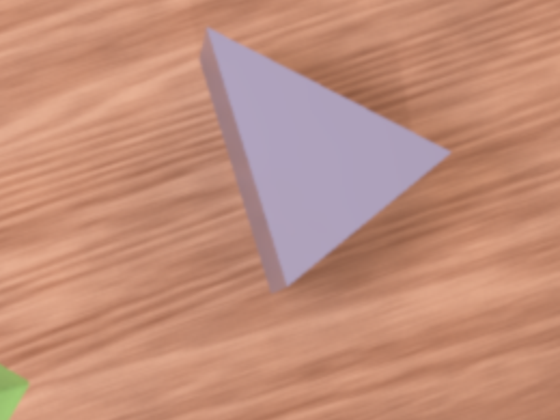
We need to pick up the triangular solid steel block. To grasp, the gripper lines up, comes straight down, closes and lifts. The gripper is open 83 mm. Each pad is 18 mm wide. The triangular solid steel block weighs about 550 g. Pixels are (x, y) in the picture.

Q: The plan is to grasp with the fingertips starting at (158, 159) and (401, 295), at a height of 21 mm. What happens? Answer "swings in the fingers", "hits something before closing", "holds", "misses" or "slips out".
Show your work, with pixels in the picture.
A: Way in: clear.
The fingers overlap it by 9 mm from their tips.
They meet a corner or a slope.
That's too steep for friction to hold.
Answer: slips out
